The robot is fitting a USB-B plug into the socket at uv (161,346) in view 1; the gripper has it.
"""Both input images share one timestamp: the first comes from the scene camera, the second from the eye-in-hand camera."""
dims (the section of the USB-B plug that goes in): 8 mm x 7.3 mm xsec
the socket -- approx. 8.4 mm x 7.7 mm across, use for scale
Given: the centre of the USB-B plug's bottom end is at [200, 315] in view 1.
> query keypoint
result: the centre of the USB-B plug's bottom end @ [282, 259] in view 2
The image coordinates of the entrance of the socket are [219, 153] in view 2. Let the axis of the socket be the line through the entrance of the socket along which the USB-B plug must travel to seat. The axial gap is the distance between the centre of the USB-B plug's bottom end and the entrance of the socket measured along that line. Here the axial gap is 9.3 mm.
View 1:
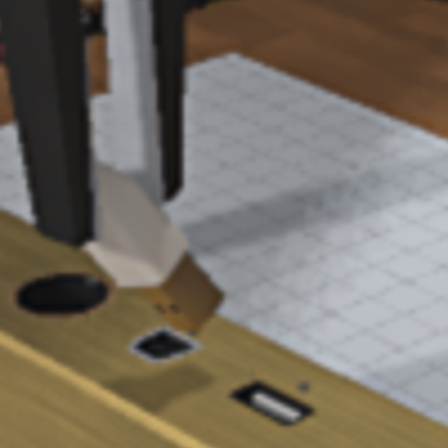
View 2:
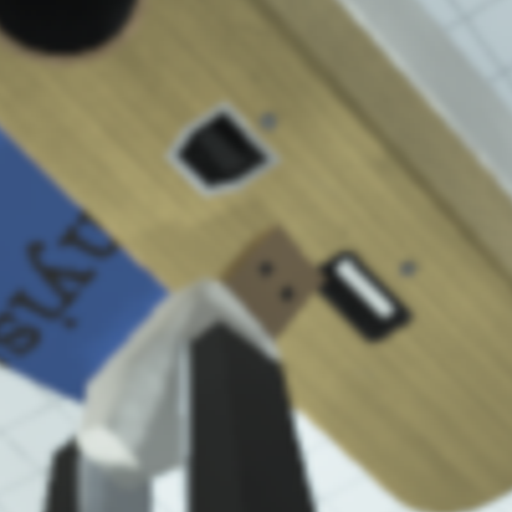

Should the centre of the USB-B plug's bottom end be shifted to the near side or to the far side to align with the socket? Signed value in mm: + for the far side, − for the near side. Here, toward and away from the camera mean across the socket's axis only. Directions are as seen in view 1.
7.7
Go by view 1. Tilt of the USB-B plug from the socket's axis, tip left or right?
Right
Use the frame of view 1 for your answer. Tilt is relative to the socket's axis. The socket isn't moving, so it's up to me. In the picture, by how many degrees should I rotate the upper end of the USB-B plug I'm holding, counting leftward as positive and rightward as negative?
-33°
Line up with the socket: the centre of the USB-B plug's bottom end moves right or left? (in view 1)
Left
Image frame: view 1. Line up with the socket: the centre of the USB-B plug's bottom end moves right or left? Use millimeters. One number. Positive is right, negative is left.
-6.4
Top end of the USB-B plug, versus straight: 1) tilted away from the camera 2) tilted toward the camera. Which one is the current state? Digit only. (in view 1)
2
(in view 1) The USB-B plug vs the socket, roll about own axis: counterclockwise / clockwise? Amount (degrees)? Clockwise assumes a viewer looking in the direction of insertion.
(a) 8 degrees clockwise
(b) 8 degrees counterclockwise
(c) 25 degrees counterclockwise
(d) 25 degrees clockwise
b
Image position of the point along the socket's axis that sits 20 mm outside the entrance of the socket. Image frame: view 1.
[155, 235]
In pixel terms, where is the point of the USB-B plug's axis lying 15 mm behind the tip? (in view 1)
[143, 251]
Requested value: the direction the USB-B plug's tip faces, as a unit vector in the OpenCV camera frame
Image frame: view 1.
[0.58, 0.68, 0.45]
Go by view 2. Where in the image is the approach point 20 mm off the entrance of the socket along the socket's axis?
[228, 265]
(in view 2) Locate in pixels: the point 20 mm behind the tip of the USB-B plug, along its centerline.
[183, 376]
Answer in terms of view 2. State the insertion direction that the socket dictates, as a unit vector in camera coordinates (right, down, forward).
[0.02, -0.40, 0.92]
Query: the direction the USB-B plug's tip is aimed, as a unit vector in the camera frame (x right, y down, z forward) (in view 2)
[0.56, -0.43, 0.71]
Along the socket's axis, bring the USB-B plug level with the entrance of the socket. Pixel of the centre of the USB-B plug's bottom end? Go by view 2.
[276, 209]
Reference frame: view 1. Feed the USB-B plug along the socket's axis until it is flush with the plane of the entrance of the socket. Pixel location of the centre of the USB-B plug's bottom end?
[202, 366]
